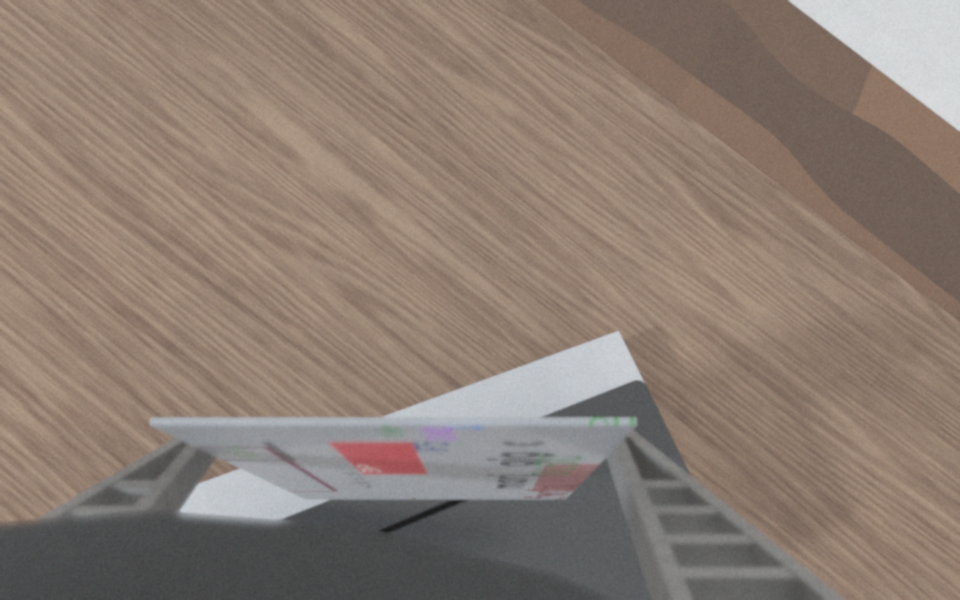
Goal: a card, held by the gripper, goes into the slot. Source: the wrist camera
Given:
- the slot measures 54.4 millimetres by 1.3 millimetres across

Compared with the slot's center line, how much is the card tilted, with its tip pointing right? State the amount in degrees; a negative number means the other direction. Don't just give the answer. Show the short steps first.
Tip at [435, 497]
50 mm back along its center line: [417, 464]
If it were straight, that would be at [497, 438]
The difference has a component of 77.3 px left
At about 6.39 px/mm, that's 77.3 / 6.39 = 12.1 mm
Its back end leans asin(12.1 / 50) = 14° that way, so its tip points right
Final answer: 14
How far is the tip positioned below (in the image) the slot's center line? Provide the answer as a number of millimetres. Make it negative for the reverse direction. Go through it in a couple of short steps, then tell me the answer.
Tip at [435, 497], slot at [439, 507]
Gap along the axis ≈ 10.5 mm
Pushed straight in, it lands at [425, 505]
Its miss has a component of 1.4 px toward the top of the picture
Scale that way ≈ 4.62 px/mm
Offset = 1.4 / 4.62 = 0.3 mm
Final answer: -0.3
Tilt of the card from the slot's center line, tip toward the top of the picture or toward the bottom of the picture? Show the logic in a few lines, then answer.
Tip at [435, 497]
50 mm back along its center line: [417, 464]
If it were straight, that would be at [497, 438]
The difference has a component of 28.2 px toward the bottom of the picture
At about 6.44 px/mm, that's 28.2 / 6.44 = 4.4 mm
Its back end leans asin(4.4 / 50) = 5° that way, so its tip points toward the top of the picture
Final answer: Up
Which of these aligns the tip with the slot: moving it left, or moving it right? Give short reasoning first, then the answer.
Tip at [435, 497], slot at [439, 507]
Gap along the axis ≈ 10.5 mm
Pushed straight in, it lands at [425, 505]
Its miss has a component of 13.9 px left
Scale that way ≈ 4.49 px/mm
Offset = 13.9 / 4.49 = 3.1 mm
Final answer: Right
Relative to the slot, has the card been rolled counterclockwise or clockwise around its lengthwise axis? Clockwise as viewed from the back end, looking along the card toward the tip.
Clockwise
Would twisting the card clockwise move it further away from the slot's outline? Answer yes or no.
Yes
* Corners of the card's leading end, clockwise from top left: [311, 495], [558, 495], [558, 499], [311, 499]
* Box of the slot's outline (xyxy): [325, 462, 543, 558]
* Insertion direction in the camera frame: [-0.24, 0.38, 0.89]
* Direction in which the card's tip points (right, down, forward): [0.00, 0.31, 0.95]
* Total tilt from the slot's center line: 15°
